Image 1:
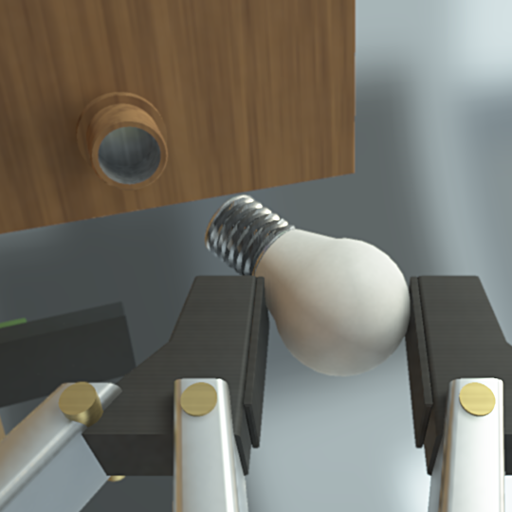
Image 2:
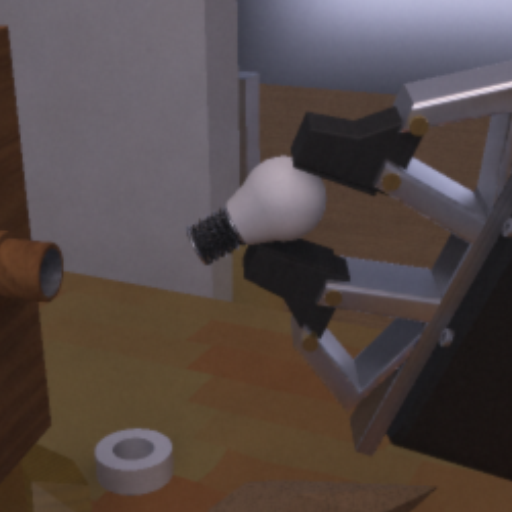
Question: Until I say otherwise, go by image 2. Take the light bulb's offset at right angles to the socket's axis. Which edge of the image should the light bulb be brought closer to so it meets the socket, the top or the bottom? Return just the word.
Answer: bottom
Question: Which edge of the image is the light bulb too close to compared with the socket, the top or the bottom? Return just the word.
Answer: top
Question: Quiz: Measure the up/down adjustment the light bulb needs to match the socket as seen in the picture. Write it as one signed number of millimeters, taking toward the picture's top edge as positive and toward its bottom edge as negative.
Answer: -10 mm
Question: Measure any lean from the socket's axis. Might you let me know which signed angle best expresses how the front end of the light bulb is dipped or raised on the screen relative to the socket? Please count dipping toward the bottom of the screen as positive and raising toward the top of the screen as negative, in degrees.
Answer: +33°
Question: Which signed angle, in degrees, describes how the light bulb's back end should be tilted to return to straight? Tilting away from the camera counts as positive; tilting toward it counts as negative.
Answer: -5°
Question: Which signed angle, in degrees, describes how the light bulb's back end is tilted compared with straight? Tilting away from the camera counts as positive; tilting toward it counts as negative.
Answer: +5°
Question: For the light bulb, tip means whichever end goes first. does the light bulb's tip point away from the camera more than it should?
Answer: no
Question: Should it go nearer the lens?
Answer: No
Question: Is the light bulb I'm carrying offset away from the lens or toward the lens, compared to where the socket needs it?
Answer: It's offset toward the lens.
